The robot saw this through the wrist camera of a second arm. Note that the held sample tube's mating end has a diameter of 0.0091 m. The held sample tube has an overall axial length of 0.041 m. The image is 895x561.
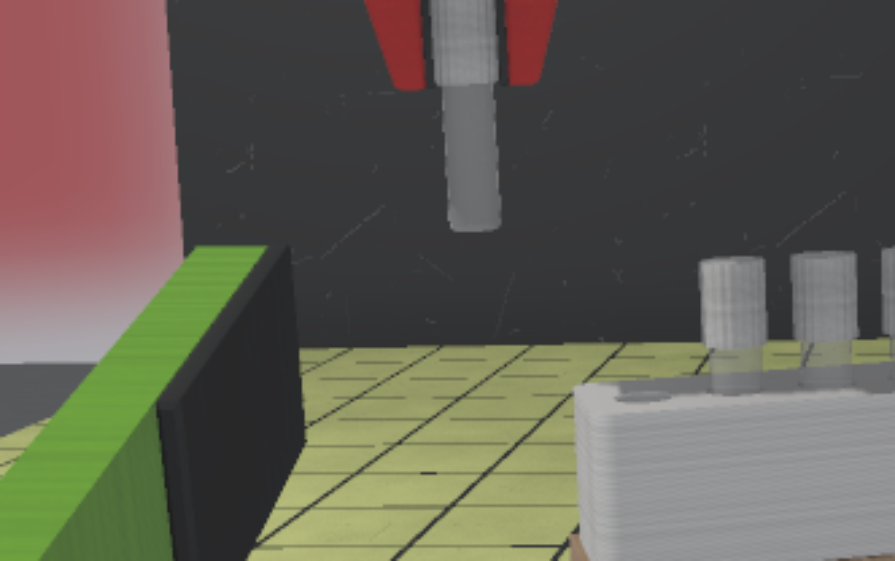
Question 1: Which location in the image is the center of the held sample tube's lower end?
[475, 228]

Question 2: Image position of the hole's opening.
[643, 397]

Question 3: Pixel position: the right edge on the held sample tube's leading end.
[498, 227]

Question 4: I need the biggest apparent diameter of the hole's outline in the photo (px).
56

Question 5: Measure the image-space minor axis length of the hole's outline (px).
10

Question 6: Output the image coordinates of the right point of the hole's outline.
[671, 395]

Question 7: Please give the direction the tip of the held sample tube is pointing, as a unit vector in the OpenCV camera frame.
[0.03, 0.98, 0.18]

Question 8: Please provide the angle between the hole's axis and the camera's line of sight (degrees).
79

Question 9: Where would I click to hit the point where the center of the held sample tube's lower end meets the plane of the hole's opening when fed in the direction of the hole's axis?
[484, 389]

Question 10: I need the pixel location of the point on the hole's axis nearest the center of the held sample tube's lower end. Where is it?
[636, 229]

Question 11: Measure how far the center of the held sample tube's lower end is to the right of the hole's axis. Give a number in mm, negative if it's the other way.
-28.0

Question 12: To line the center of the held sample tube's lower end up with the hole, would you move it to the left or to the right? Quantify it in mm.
28.0 mm right

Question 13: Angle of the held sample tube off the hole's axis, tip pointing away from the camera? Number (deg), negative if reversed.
+4

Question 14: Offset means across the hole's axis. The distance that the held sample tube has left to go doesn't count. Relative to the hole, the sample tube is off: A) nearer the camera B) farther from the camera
B
